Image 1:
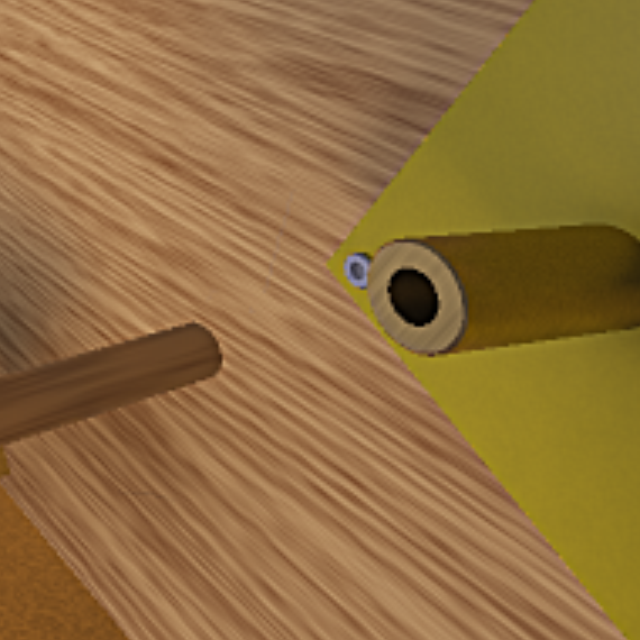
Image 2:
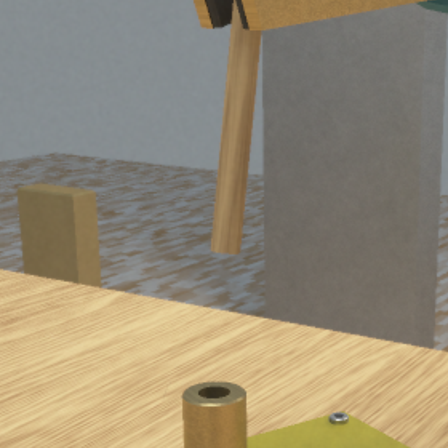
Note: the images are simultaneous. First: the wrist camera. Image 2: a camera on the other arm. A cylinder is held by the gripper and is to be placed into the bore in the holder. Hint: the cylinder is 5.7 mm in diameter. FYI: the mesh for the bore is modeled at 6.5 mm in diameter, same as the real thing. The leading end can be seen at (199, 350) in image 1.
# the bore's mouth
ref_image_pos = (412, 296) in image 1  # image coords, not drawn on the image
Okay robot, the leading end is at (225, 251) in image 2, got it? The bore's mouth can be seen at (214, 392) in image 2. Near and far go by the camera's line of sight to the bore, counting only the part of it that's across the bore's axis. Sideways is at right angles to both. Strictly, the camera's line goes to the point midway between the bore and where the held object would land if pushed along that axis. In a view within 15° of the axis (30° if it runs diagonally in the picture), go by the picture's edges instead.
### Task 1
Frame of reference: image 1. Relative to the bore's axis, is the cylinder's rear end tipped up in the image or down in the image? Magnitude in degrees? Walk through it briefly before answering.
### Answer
Leading end at (199, 350)
20 mm back along its center line: (61, 392)
If it were straight, that would be at (41, 369)
The difference has a component of 24.7 px down in the image
At about 11.2 px/mm, that's 24.7 / 11.2 = 2.2 mm
Its rear end leans asin(2.2 / 20) = 6° that way, so its leading end points up in the image
So: 6° down
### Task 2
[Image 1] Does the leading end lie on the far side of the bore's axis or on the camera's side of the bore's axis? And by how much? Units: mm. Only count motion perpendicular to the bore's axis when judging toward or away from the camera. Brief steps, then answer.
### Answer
Image 1: leading end at (199, 350), bore at (412, 296)
Image 2: leading end at (225, 251), bore at (214, 392)
Let g be the gap along the axis, d the offset away from image 1's camera, and s the offset downward in image 1
s ≈ 3.0 mm
In image 1 it looks 21.2 mm out along the axis: 0.64 g + 0.77 d - 0.01 s = 21.2
In image 2 it looks 26.6 mm out along the axis: 0.93 g - 0.37 d - 0.02 s = 26.6
Solving: g = 29.8 mm, d = 2.8 mm
So: 2.8 mm to the far side
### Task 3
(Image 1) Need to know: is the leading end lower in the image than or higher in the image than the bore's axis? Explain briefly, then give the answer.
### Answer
Leading end at (199, 350), bore at (412, 296)
Gap along the axis ≈ 29.9 mm
Pushed straight in, it lands at (399, 326)
Its miss has a component of 28.4 px down in the image
Scale that way ≈ 9.48 px/mm
Offset = 28.4 / 9.48 = 3.0 mm
So: lower
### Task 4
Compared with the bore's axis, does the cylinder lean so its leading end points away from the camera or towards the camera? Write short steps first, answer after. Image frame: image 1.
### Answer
If it were straight, the cylinder would be seen about 49° from end-on
It's seen about 43° from end-on
Its rear end leans 49 - 43 = 6° towards the camera, so its leading end points away from the camera
So: away
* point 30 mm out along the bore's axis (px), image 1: (210, 318)
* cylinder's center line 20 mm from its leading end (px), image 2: (235, 146)
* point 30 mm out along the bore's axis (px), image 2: (210, 247)
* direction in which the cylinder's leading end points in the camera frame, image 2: [-0.12, 0.98, 0.17]
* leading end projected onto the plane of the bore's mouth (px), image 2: (228, 397)
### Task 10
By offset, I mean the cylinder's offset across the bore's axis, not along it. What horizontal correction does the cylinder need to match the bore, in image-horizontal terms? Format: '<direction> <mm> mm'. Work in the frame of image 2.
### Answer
left 2.9 mm
